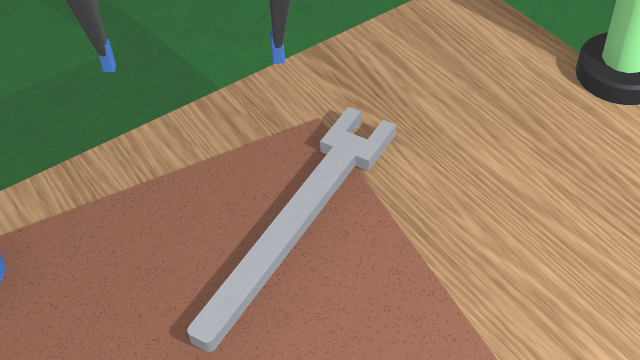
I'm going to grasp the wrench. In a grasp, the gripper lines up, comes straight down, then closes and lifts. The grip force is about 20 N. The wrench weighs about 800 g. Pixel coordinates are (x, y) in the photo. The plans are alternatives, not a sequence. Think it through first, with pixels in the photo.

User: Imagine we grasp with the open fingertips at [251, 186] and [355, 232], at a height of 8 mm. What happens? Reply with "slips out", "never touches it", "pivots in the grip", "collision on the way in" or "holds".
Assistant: Way in: clear.
The fingers overlap it by 6 mm from their tips.
Width at the pads: 23 mm
Once gripped, the pads press on it head-on.
Weight: about 800 g
Center of mass: [302, 209], 2 mm horizontally from the middle of where it's gripped
The pads can hold that.
Answer: holds

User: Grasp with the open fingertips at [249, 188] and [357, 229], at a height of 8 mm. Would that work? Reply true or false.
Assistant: Way in: clear.
The fingers overlap it by 6 mm from their tips.
Width at the pads: 23 mm
Once gripped, the pads press on it head-on.
Weight: about 800 g
Center of mass: [302, 209], 3 mm horizontally from the middle of where it's gripped
The pads can hold that.
Answer: true

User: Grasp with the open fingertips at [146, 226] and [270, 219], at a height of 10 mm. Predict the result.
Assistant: Way in: a finger hits the wrench at [274, 220].
Answer: A finger hits the wrench on the way in.

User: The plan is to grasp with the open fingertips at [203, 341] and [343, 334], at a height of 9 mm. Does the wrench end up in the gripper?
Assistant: Way in: a finger hits the wrench at [192, 336].
Answer: No.

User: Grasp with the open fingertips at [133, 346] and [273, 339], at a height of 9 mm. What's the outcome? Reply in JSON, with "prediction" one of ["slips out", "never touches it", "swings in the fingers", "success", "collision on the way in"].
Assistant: Way in: clear.
The fingers overlap it by 5 mm from their tips.
They meet a corner or a slope.
That's too steep for friction to hold.
Answer: {"prediction": "slips out"}

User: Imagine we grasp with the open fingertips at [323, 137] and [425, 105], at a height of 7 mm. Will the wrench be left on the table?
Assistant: Way in: clear.
The fingers overlap it by 7 mm from their tips.
They meet a corner or a slope.
That's too steep for friction to hold.
Answer: Yes.

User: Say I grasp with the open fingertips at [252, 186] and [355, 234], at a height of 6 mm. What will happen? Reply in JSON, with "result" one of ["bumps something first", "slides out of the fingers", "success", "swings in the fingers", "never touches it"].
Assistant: Way in: clear.
The fingers overlap it by 7 mm from their tips.
Width at the pads: 23 mm
Once gripped, the pads press on it head-on.
Weight: about 800 g
Center of mass: [302, 209], 1 mm horizontally from the middle of where it's gripped
The pads can hold that.
Answer: {"result": "success"}

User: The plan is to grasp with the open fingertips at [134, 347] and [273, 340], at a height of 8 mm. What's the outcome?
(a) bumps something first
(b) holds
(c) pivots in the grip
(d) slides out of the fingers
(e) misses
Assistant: Way in: clear.
The fingers overlap it by 5 mm from their tips.
They meet a corner or a slope.
That's too steep for friction to hold.
Answer: d
